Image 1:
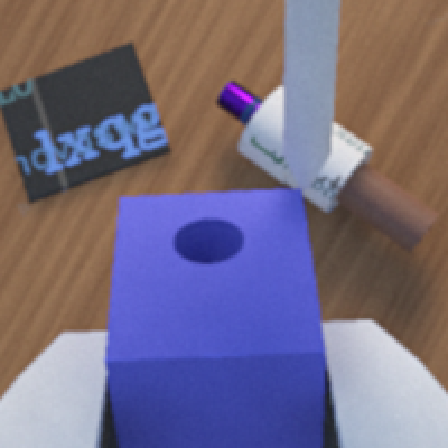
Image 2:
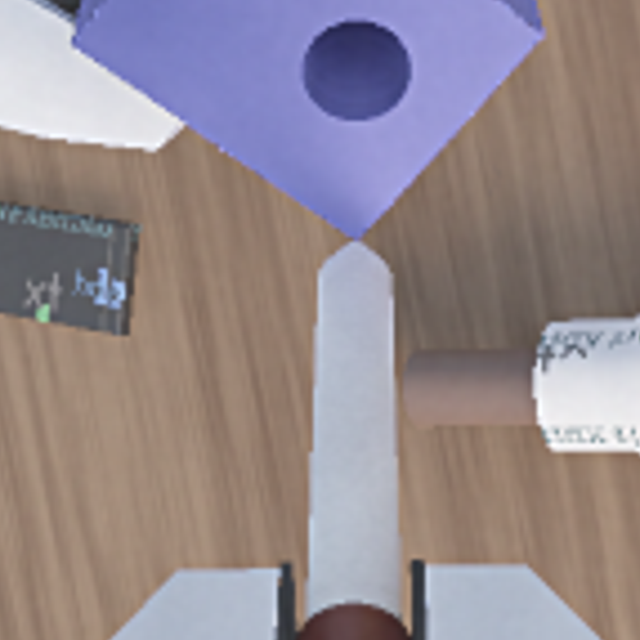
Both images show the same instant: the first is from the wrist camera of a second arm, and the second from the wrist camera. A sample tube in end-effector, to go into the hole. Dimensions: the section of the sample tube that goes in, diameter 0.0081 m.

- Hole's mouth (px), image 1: (208, 240)
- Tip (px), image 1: (305, 185)
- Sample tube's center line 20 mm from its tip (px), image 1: (309, 84)
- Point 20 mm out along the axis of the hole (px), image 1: (202, 137)
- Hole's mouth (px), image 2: (356, 71)
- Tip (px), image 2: (355, 248)
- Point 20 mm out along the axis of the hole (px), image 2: (360, 158)
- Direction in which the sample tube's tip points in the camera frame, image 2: [0.02, -0.56, 0.83]
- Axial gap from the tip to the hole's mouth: 0 mm
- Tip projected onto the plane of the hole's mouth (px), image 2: (355, 247)
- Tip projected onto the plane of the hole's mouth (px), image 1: (305, 186)
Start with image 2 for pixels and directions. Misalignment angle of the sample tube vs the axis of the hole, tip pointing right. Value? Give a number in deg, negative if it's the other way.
+1.1
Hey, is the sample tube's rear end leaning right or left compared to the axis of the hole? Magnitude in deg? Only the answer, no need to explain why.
Left, 1.1°
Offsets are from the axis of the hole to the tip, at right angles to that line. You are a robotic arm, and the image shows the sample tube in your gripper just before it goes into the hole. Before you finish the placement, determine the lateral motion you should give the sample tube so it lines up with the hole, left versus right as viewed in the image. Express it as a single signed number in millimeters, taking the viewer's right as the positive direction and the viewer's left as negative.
+1 mm
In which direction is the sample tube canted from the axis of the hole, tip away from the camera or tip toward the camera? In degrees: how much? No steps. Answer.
Toward, 0.2°
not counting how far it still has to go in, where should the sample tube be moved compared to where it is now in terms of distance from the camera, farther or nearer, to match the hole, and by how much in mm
nearer, 21 mm
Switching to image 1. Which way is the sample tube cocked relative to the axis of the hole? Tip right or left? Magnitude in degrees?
Left, 0.9°
